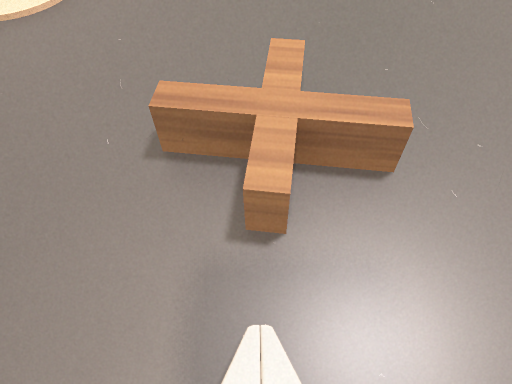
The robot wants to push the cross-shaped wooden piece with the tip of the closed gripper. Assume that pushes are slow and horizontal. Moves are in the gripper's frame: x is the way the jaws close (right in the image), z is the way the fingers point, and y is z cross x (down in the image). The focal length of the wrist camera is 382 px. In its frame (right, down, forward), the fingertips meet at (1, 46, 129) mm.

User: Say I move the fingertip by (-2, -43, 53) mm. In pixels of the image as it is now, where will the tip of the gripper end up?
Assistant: (251, 171)

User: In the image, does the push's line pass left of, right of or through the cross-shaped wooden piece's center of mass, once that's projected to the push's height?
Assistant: Left of it

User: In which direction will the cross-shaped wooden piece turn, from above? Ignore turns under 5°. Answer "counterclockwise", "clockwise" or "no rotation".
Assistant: clockwise

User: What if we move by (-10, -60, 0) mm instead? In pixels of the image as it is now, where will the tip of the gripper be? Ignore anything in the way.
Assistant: (223, 154)
